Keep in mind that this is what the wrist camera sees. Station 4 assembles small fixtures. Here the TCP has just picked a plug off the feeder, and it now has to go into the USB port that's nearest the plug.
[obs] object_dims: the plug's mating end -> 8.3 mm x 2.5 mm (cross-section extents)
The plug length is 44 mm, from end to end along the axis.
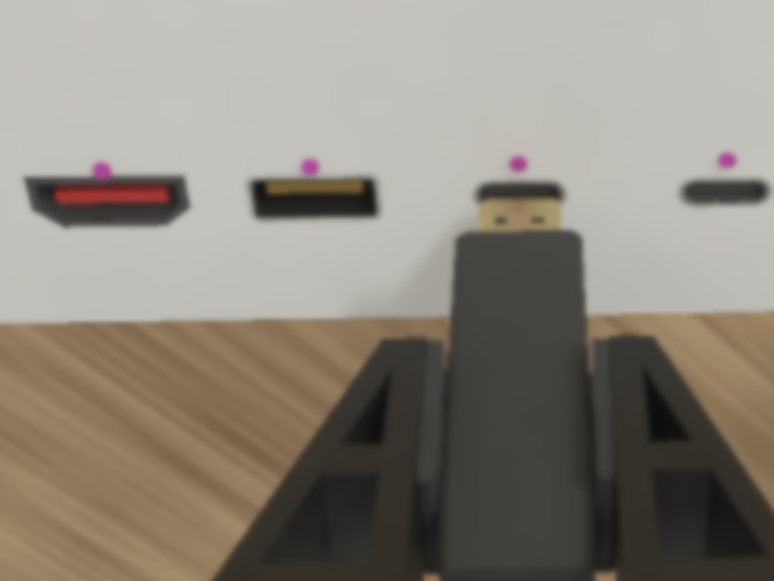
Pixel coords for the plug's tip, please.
(519, 207)
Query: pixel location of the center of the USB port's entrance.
(519, 195)
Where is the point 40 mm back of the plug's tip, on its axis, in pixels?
(518, 549)
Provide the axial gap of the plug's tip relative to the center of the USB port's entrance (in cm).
0.2 cm
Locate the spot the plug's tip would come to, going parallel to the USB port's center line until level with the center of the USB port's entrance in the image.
(519, 195)
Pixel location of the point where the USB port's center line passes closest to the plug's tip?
(519, 207)
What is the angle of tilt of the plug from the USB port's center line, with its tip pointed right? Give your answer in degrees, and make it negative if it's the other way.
0
